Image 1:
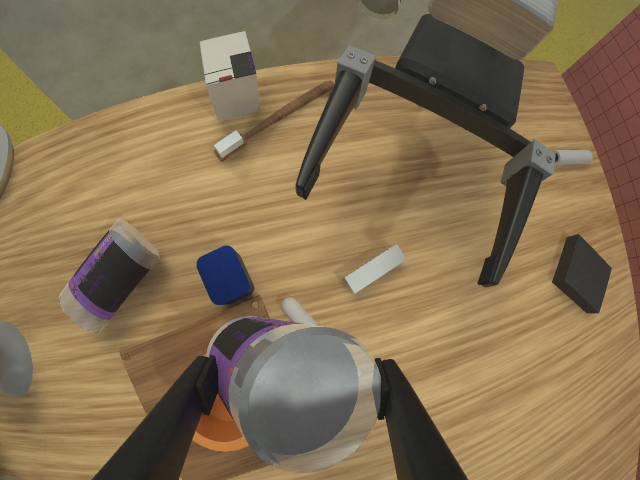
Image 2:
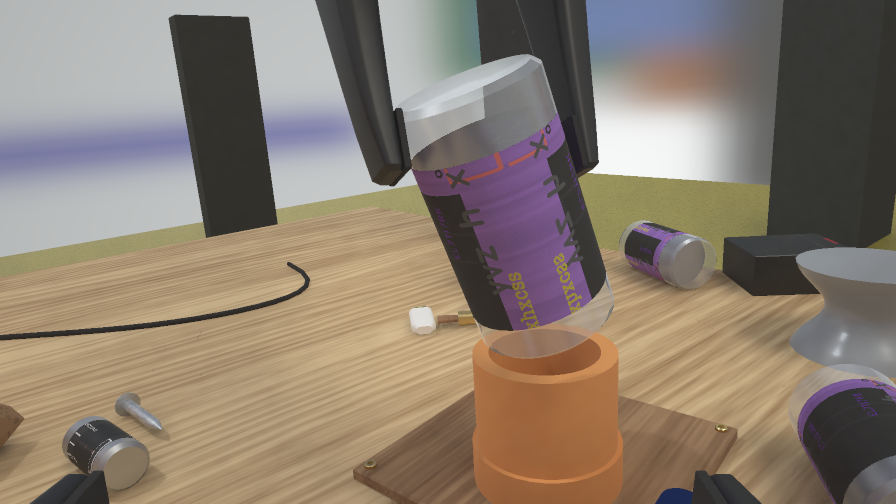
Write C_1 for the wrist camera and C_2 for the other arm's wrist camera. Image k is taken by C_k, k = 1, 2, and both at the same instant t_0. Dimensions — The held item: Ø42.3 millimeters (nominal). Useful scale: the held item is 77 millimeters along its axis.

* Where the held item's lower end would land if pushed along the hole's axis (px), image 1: (255, 351)
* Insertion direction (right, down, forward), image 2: [0.06, 0.97, 0.25]
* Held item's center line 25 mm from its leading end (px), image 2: (523, 250)
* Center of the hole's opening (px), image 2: (543, 350)
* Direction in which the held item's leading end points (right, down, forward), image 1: [-0.42, 0.17, 0.89]
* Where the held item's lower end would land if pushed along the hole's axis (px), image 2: (549, 402)
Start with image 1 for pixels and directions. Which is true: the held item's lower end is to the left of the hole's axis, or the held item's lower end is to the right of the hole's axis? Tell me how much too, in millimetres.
21.6 mm right
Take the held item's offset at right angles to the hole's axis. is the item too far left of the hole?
no
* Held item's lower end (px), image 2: (547, 319)
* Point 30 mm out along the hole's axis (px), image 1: (207, 426)
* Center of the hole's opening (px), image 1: (218, 408)
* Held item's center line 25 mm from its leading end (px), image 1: (264, 370)
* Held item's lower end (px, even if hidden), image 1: (250, 360)
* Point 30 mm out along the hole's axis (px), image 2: (542, 276)
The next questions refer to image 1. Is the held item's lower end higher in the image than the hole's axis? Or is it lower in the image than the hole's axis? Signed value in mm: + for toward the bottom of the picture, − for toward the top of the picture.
-34.3
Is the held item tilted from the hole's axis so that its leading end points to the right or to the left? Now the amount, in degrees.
19° left
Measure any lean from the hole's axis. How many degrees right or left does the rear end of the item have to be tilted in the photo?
19° left.
